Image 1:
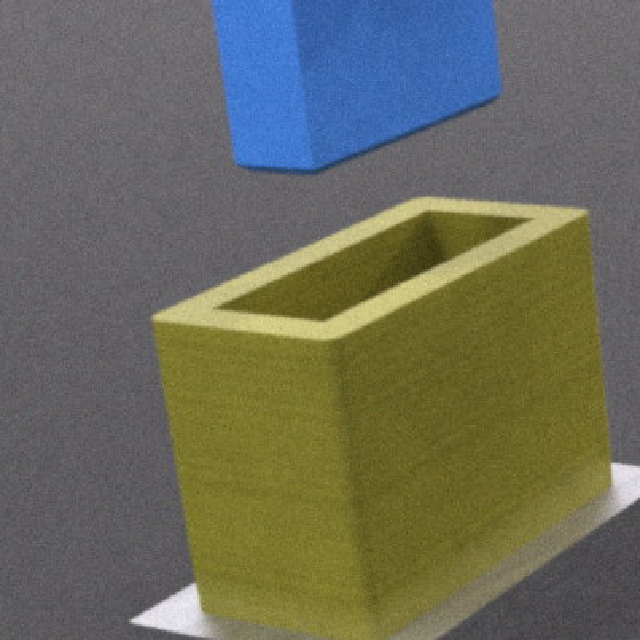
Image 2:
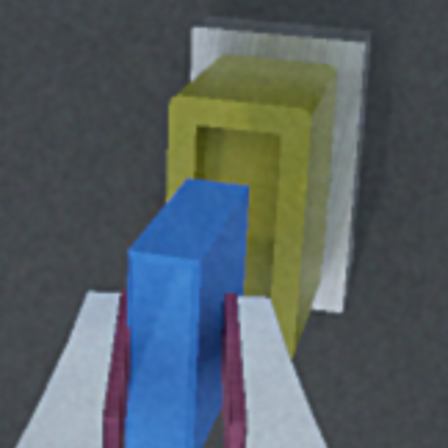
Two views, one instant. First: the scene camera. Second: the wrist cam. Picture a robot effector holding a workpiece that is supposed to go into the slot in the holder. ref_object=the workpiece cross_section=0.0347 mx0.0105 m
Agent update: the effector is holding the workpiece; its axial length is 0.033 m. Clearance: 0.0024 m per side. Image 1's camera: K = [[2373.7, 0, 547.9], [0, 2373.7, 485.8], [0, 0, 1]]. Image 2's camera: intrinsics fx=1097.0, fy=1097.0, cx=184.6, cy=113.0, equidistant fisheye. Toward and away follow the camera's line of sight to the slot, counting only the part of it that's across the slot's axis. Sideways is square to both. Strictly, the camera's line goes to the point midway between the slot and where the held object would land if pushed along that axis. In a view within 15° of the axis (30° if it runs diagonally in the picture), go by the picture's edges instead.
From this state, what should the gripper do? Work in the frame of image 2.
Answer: Move the workpiece 2.0 mm closer to the camera. Then push it straight in.
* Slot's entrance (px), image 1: (379,261)
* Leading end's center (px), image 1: (375,136)
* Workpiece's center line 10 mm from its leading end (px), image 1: (364,45)
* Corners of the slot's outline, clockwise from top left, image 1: (211,309), (427,210), (534,218), (323,321)
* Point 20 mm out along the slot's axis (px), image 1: (356,84)
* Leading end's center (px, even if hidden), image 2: (215,275)
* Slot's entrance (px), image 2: (233,233)
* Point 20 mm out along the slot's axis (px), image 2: (205,277)
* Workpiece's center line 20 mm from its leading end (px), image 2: (183,327)
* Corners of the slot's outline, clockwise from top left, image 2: (195,124), (281,134), (268,335), (188,324)
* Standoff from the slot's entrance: 13.7 mm
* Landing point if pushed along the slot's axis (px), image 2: (233,245)
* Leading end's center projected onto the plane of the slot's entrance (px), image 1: (390,256)
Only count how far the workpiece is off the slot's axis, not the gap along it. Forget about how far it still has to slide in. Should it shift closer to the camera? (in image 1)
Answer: Yes
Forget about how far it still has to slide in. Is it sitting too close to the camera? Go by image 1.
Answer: No
